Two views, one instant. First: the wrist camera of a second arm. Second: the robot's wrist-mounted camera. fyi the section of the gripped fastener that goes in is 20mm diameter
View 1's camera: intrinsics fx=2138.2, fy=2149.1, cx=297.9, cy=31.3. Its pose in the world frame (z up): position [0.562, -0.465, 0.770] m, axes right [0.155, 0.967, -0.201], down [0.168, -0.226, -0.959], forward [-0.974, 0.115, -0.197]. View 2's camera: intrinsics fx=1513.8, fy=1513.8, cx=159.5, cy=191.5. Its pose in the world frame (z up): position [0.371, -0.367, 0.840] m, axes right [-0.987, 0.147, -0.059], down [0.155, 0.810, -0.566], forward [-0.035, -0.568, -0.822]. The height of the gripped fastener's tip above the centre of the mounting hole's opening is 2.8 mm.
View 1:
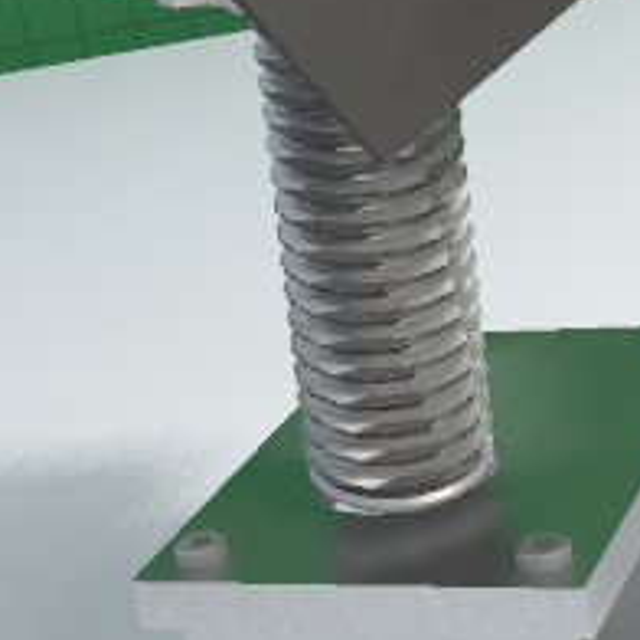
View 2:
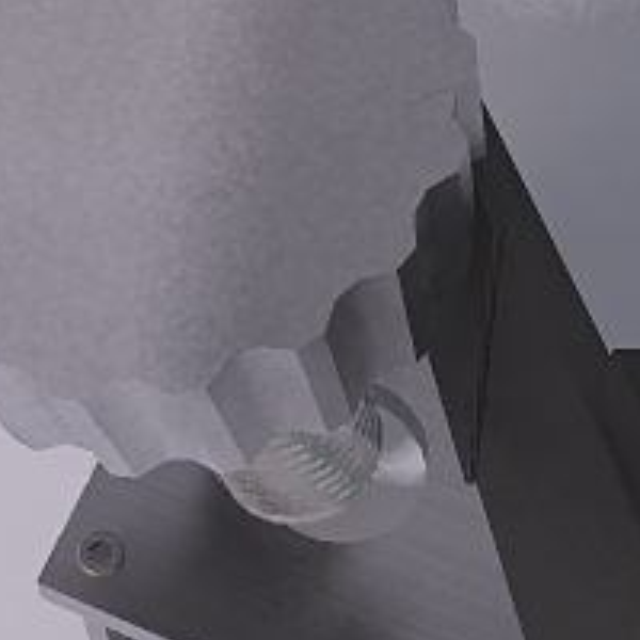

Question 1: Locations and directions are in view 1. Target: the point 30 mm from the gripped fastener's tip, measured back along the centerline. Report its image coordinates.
(372, 204)
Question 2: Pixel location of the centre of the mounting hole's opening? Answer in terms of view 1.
(406, 467)
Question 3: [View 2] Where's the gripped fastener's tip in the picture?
(297, 443)
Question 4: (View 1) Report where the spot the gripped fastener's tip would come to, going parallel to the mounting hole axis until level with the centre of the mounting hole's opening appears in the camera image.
(405, 486)
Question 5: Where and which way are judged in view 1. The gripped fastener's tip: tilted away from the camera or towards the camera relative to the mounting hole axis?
Away
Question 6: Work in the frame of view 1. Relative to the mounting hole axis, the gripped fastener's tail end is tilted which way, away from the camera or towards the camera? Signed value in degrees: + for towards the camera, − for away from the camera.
+10
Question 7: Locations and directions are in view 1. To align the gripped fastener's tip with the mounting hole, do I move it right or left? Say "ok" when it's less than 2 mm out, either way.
ok
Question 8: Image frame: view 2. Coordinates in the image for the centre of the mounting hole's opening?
(338, 455)
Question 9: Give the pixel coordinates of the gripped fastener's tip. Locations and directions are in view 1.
(400, 462)
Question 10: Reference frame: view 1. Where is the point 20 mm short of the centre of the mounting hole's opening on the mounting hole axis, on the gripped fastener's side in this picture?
(370, 292)
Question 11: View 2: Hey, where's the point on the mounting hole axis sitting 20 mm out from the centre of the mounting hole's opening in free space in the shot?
(345, 374)
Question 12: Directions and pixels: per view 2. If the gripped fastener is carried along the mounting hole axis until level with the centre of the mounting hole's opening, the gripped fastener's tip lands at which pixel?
(296, 453)
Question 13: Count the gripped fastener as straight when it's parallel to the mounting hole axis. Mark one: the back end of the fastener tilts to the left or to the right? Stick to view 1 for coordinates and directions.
right
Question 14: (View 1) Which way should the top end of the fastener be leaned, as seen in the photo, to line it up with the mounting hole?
Left
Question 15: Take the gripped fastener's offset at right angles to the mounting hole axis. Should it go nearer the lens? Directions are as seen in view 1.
No
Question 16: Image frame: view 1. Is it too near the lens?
Yes
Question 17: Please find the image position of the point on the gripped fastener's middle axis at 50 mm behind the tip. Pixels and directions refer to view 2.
(209, 246)
